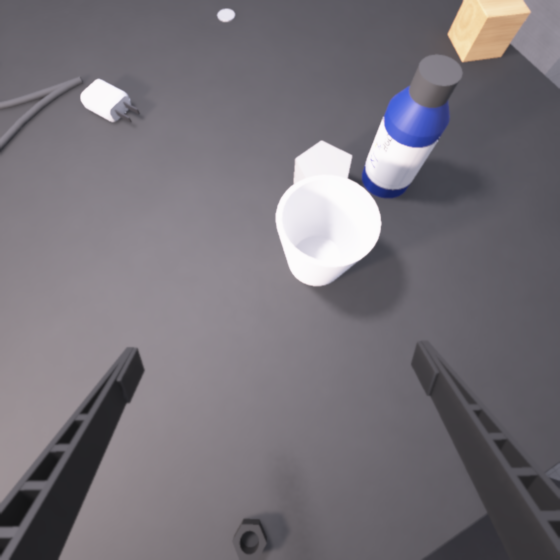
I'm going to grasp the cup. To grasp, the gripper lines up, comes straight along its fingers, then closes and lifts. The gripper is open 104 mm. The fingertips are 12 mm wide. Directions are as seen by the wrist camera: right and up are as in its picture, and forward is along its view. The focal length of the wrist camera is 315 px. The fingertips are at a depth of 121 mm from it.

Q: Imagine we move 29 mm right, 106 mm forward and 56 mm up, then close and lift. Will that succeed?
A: Yes
